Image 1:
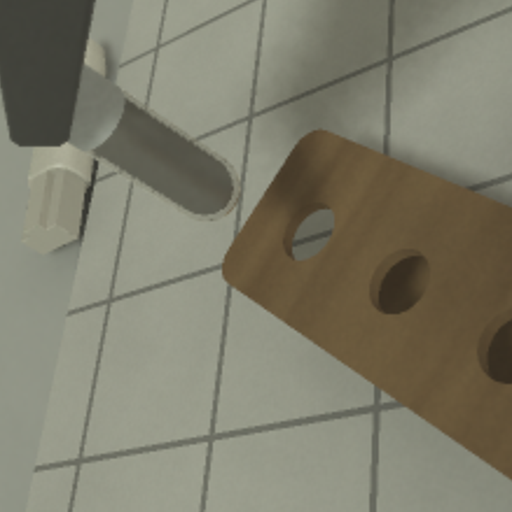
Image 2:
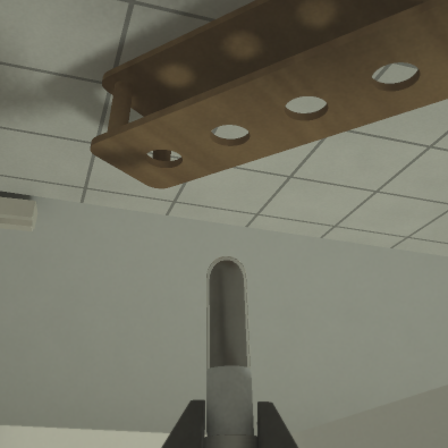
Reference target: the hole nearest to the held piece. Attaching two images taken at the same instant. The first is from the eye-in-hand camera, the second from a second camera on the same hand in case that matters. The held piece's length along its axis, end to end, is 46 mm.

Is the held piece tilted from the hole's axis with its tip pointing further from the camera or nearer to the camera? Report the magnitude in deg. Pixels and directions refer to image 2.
0 degrees

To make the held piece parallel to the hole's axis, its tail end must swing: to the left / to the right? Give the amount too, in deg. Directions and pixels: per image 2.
Left, 3 degrees

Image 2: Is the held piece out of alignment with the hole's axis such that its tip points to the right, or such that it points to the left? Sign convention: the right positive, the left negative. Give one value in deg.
-3

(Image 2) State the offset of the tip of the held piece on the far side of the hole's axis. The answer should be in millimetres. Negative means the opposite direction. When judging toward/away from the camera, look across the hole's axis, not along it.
5.1

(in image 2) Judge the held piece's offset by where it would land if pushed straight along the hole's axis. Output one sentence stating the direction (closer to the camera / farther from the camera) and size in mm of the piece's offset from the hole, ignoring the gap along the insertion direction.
The piece is 5.1 mm farther from the camera.
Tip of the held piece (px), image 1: (228, 201)
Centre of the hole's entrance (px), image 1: (399, 281)
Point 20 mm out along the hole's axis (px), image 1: (300, 211)
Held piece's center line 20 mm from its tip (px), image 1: (113, 127)
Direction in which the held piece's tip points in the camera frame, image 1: [0.74, 0.49, 0.46]
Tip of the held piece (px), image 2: (226, 257)
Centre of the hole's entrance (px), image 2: (229, 135)
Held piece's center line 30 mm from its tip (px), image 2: (229, 413)
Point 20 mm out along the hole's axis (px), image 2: (228, 214)
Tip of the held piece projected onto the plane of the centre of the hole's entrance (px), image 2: (228, 146)
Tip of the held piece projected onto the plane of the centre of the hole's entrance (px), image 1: (367, 297)
